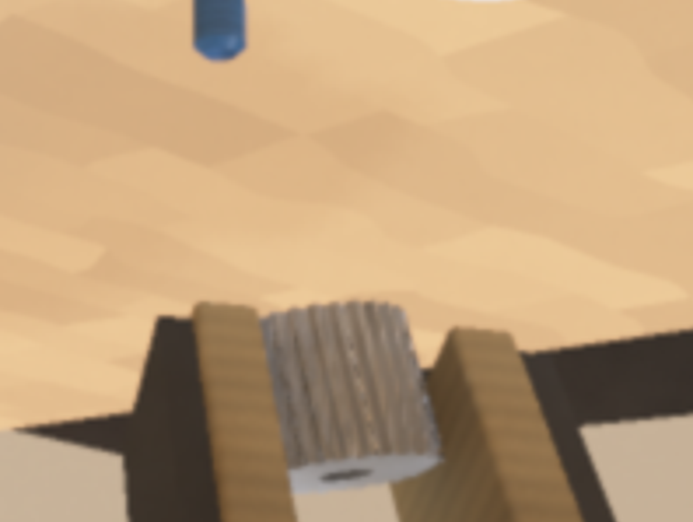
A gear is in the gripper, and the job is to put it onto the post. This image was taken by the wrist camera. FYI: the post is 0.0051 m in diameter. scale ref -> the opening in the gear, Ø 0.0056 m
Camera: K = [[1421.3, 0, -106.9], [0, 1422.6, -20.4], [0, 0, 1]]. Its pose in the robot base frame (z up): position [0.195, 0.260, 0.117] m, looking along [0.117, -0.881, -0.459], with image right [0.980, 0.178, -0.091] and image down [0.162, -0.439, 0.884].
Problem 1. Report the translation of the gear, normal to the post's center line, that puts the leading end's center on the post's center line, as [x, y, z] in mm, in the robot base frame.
[-19.7, 24.4, 0.0]
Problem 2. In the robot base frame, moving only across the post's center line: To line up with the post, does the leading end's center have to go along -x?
yes
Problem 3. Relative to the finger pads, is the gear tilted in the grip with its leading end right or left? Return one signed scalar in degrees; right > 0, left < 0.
-10
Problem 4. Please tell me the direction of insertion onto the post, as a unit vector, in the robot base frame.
[0.00, 0.00, -1.00]
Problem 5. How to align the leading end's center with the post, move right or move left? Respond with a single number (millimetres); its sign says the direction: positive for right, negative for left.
-8.1
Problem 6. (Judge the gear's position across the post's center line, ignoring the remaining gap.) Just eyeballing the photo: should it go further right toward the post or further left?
It should go further left.
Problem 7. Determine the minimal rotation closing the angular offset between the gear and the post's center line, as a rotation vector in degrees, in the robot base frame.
[4, -9, 0]
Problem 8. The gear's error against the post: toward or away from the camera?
Away
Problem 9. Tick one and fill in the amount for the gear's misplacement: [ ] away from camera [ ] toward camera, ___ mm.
Away from camera, 30.3 mm
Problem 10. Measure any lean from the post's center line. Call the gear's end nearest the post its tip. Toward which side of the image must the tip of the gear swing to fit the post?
Right
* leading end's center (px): (311, 328)
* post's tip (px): (219, 54)
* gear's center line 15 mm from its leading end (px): (345, 474)
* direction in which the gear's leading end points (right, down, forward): [-0.08, -0.86, 0.50]
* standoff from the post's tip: 18.2 mm
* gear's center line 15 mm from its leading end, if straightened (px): (318, 475)
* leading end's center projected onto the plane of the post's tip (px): (304, 167)
